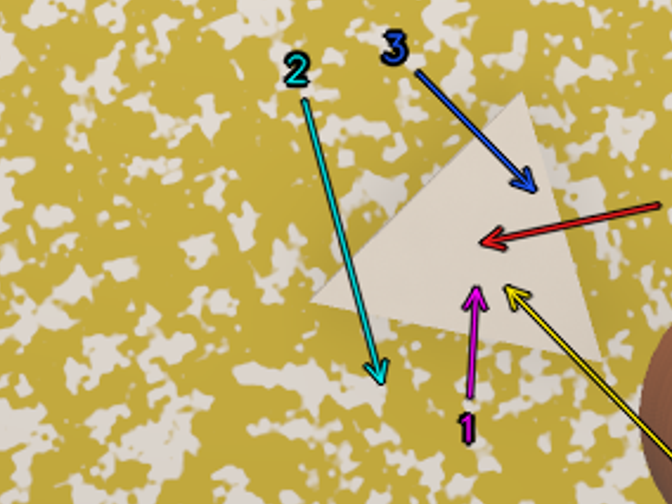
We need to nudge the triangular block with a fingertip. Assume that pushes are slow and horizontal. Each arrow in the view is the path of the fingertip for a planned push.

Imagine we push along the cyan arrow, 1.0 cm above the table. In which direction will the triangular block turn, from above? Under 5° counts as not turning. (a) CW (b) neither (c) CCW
c
